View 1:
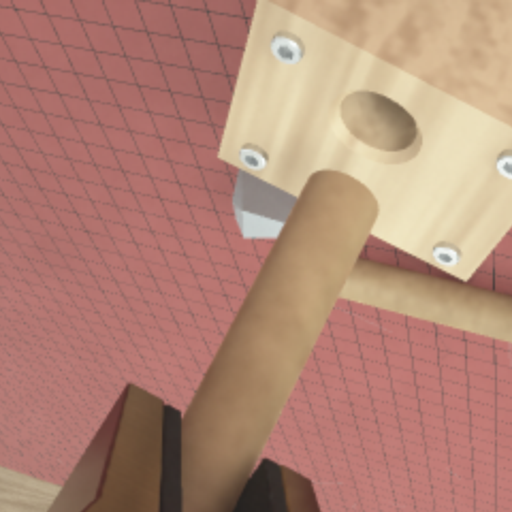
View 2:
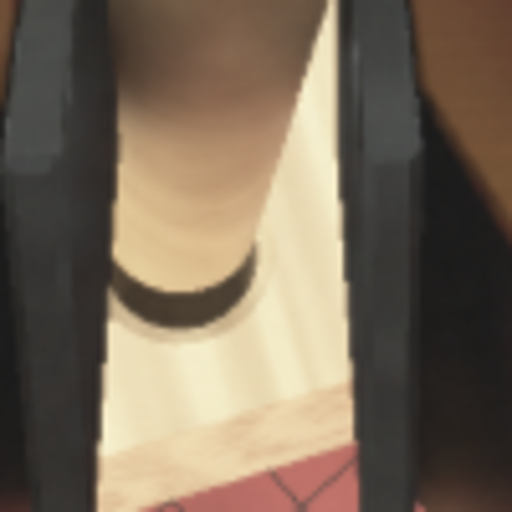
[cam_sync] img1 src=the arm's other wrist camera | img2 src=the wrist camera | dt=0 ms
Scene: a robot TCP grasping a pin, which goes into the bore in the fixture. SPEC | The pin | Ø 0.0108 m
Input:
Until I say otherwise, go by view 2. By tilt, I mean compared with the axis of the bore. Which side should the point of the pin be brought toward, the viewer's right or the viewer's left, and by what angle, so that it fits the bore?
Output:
The viewer's right, 2°
